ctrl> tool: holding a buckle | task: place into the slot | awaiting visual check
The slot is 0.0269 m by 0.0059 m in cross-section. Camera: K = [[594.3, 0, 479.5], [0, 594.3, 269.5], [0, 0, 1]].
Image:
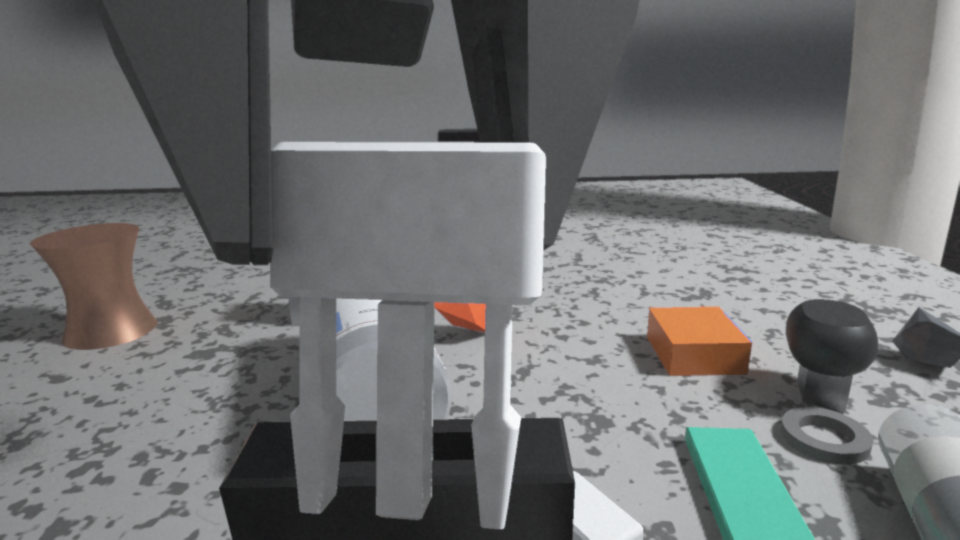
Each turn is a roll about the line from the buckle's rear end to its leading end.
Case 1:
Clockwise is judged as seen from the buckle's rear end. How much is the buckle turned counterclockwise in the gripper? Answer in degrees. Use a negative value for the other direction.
-28
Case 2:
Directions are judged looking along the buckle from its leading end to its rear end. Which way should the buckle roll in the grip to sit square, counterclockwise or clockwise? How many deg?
28° clockwise
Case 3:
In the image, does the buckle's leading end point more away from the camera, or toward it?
Away
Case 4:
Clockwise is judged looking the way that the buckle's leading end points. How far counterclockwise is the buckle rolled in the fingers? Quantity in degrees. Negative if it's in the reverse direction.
-28
